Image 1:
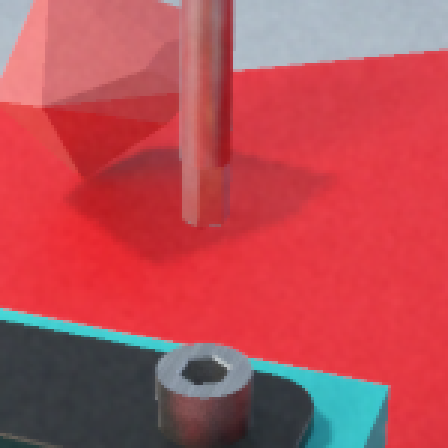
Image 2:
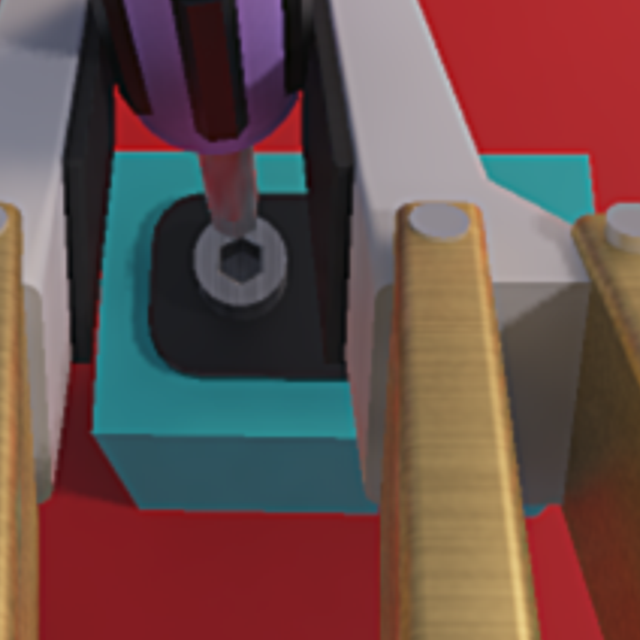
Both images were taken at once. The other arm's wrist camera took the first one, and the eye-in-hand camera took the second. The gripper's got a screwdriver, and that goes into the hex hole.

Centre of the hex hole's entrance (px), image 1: (204, 369)
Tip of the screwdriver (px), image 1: (205, 218)
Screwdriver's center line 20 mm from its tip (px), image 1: (206, 94)
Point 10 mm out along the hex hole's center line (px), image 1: (203, 316)
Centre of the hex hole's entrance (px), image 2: (240, 258)
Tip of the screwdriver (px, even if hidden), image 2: (235, 217)
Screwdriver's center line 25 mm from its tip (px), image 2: (227, 160)
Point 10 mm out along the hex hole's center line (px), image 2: (238, 240)
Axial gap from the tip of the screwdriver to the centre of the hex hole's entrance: 26 mm
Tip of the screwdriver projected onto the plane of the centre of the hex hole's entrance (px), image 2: (240, 267)
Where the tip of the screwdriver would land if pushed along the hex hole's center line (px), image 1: (207, 365)

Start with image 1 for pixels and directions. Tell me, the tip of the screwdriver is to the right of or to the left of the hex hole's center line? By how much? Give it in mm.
0 mm

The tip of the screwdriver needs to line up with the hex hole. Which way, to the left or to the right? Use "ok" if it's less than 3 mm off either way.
ok

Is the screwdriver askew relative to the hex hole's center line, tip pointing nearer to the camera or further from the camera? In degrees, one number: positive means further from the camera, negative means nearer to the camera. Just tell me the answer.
0

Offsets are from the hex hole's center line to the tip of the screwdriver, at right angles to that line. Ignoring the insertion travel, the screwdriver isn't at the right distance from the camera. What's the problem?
It's too far from the camera.

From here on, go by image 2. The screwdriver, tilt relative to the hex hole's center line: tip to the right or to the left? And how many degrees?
Right, 1°

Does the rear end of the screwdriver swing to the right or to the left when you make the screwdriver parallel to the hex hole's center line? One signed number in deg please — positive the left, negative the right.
-1
